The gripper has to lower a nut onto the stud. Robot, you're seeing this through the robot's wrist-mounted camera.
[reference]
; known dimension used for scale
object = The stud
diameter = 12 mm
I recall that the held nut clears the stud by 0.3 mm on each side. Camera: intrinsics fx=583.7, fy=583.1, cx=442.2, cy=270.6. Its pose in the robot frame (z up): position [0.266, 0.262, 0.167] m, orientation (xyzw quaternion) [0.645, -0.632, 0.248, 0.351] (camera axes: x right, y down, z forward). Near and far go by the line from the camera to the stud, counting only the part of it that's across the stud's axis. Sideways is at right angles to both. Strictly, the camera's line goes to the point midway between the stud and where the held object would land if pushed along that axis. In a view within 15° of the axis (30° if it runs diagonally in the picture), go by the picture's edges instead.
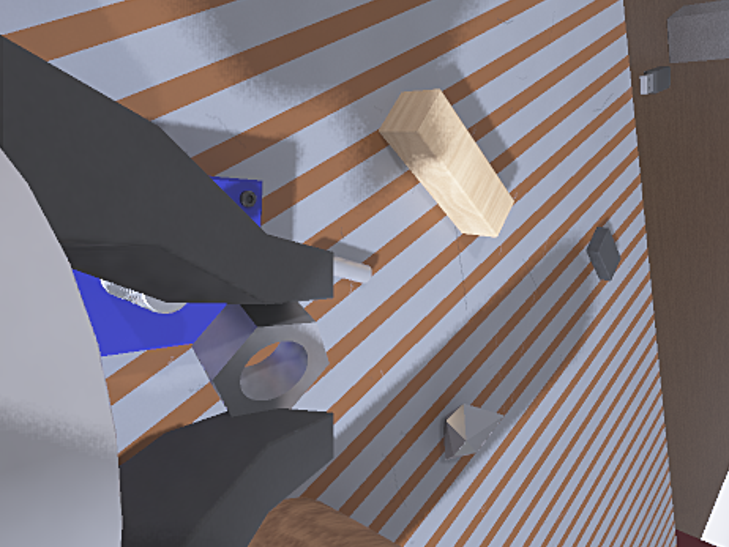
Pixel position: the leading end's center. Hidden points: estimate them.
(251, 339)
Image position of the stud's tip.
(169, 288)
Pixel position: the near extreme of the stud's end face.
(144, 279)
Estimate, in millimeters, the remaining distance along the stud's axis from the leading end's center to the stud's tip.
33 mm
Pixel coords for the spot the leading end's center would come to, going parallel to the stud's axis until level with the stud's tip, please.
(168, 307)
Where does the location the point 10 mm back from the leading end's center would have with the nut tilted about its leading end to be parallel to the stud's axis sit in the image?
(283, 351)
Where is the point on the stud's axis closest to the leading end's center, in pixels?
(252, 316)
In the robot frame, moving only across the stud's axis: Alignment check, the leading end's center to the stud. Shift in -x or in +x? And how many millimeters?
+x, 4 mm
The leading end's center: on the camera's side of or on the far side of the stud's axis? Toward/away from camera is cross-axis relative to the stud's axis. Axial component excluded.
far side
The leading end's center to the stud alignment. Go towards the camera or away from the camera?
towards
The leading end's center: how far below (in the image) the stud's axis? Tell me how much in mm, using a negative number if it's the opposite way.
4
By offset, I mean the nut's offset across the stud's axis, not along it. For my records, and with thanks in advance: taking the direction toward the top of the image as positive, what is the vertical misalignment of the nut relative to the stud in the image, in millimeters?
-4 mm
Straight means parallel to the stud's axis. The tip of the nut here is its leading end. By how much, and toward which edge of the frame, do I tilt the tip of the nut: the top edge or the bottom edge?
21° toward the bottom edge
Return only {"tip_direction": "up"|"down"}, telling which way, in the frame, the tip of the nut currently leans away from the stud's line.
{"tip_direction": "up"}
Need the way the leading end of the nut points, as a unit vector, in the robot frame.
[0.35, -0.11, -0.93]
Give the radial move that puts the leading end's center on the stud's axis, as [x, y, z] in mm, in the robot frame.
[4.4, 0.0, 0.0]
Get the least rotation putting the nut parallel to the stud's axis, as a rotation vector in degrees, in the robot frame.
[6, 20, 0]
